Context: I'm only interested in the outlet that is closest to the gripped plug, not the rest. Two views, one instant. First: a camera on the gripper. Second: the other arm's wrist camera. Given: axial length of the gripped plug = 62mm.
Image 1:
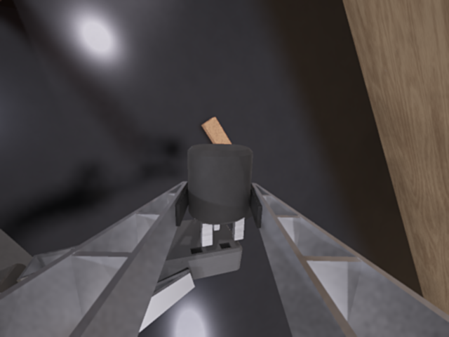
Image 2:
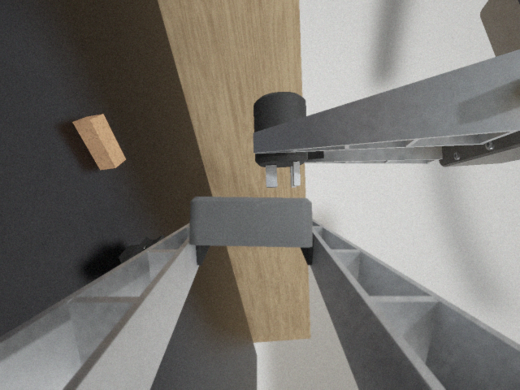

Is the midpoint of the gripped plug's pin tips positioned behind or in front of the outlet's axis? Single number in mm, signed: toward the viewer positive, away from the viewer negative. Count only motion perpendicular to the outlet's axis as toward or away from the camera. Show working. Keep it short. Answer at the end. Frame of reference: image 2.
Image 2: tip at (282, 187), outlet at (268, 203)
Image 1: tip at (218, 233), outlet at (207, 239)
Let g be the gap along the axis, d the offset away from image 2's camera, and s the offset to the right in image 2
s ≈ 9.9 mm
In image 2 it looks 11.8 mm out along the axis: 1.0 g - 0.03 d = 11.8
In image 1 it looks 7.1 mm across the axis (right is positive): 0.95 d + 0.3 s = 7.1
Solving: g = 11.9 mm, d = 4.3 mm
So: -4.3
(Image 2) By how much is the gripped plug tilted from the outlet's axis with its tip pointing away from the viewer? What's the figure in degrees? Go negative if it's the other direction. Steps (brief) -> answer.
Tip at (282, 187)
50 mm back along its center line: (279, 119)
If it were straight, that would be at (282, 121)
The difference has a component of 1.8 px toward the viewer
At about 0.55 px/mm, that's 1.8 / 0.55 = 3.3 mm
Its tail end leans asin(3.3 / 50) = 4° that way, so its tip points away from the viewer
So: 4
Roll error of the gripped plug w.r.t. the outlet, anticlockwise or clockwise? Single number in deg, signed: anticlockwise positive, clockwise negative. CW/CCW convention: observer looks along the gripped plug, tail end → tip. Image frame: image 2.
-2
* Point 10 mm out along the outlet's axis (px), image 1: (208, 228)
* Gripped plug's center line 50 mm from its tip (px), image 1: (219, 165)
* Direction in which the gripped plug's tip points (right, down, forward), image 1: [-0.03, 0.97, 0.24]
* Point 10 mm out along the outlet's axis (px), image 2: (268, 189)
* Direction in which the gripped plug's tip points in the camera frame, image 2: [0.03, 1.00, -0.02]
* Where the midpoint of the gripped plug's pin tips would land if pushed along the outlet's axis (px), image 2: (282, 203)
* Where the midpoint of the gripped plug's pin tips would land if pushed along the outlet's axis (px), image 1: (216, 247)
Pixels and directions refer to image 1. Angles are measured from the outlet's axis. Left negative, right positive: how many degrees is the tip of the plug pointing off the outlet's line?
4°
